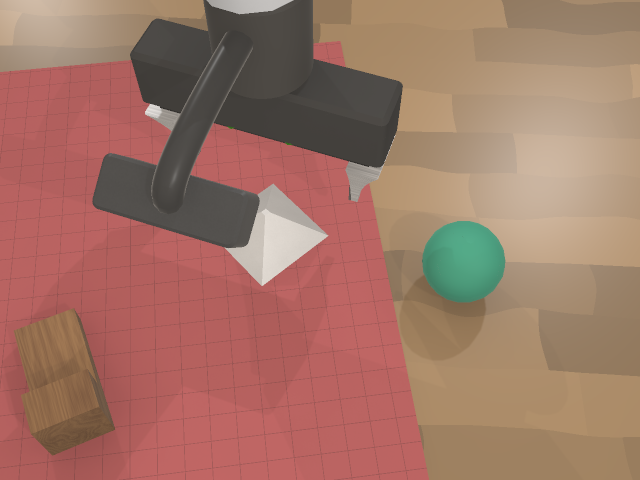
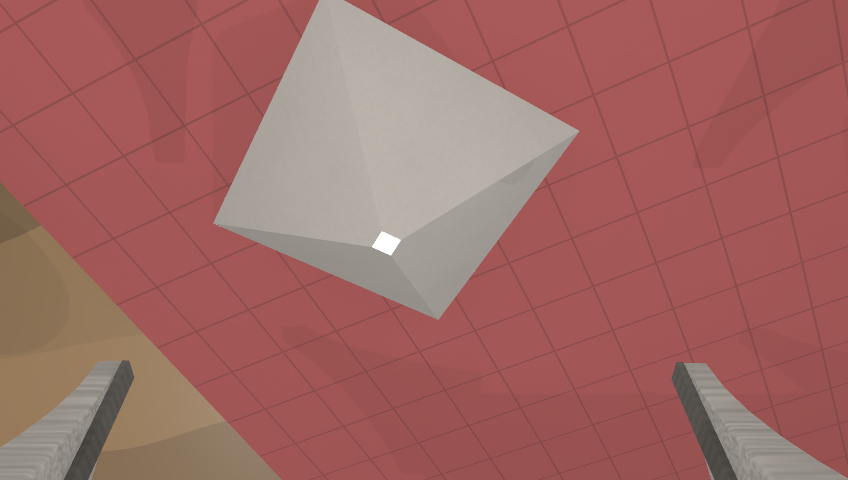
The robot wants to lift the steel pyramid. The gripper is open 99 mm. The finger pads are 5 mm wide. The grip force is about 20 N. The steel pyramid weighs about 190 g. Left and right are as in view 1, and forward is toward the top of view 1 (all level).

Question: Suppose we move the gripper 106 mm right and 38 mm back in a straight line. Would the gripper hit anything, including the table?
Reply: Yes
